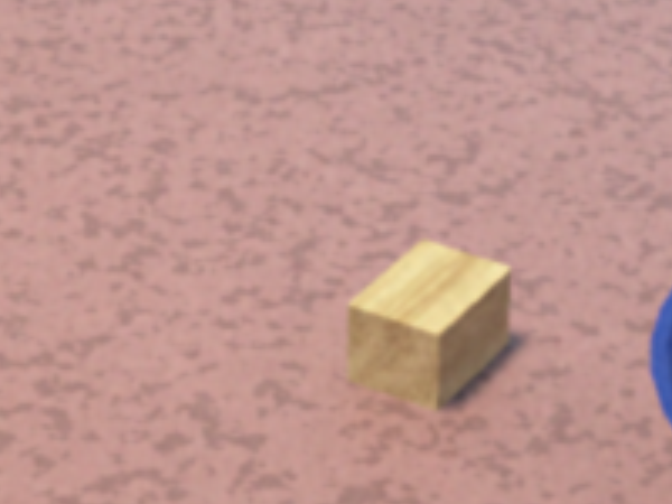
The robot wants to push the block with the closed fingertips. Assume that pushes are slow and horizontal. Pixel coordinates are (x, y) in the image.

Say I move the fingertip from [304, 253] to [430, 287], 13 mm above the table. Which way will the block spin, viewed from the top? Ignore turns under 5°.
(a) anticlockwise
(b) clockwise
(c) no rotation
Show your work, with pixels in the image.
In the image, it goes mostly right.
The center of mass is at [429, 323]. Projected to the push's height, it's at [430, 317].
The push's line passes above the center of mass.
Pushing right, above the center of mass, turns it clockwise.
Answer: b
